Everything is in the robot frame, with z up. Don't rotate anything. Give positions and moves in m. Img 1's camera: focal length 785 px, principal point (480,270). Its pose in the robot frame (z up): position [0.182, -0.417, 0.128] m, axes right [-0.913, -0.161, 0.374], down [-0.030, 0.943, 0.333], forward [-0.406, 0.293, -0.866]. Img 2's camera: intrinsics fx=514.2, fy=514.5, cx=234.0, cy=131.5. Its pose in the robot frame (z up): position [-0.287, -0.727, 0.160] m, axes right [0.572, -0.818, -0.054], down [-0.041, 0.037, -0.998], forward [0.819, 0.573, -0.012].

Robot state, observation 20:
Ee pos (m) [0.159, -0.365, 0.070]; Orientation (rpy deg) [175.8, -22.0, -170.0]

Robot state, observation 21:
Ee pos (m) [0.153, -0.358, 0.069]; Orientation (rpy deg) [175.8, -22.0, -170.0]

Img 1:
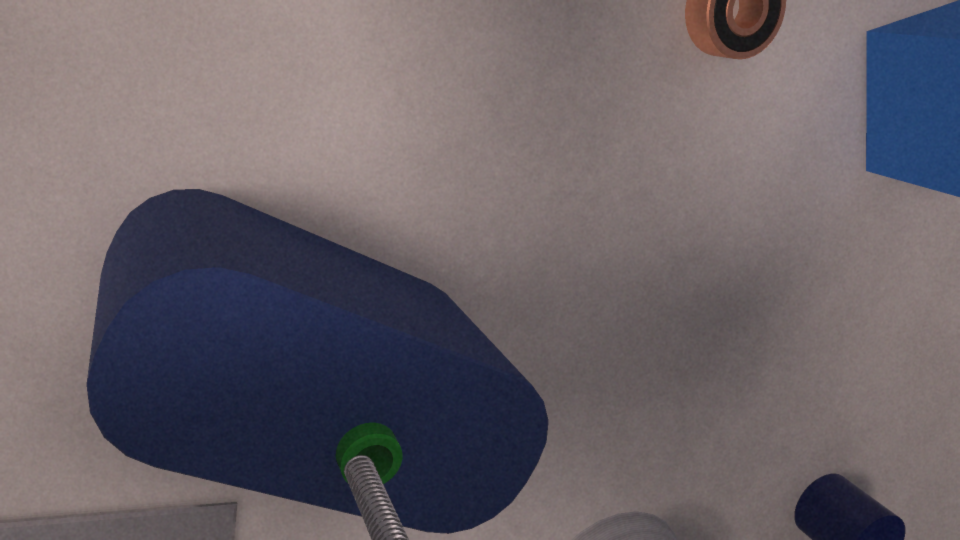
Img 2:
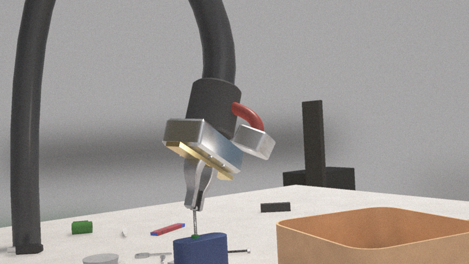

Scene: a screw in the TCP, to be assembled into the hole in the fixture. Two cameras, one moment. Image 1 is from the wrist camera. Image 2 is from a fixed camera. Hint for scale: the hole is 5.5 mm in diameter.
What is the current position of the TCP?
[0.153, -0.358, 0.069]

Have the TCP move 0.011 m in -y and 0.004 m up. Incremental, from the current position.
[0.000, -0.011, 0.004]
